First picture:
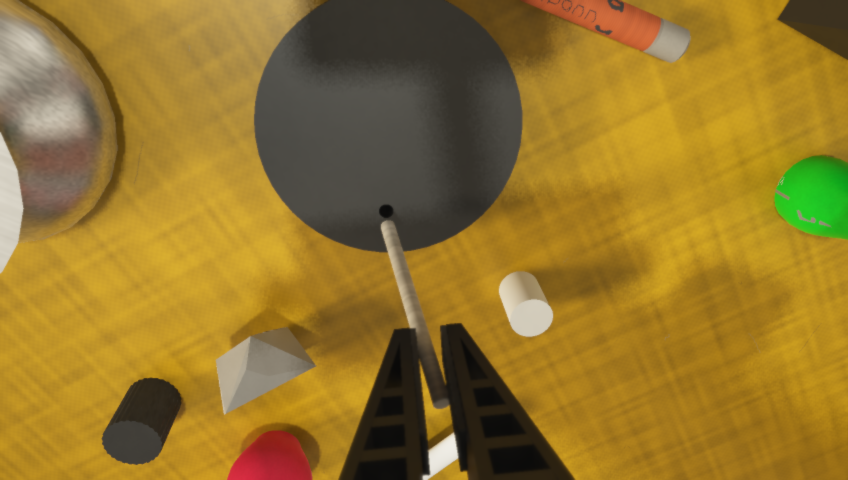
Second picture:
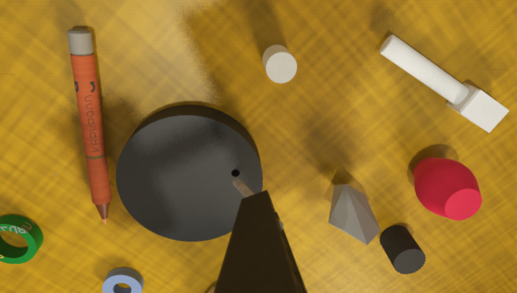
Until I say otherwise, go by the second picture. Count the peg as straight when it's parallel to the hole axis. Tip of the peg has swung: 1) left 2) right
1

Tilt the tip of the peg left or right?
Right

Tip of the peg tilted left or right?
Left

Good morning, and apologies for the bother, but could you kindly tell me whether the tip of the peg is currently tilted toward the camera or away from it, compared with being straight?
Away
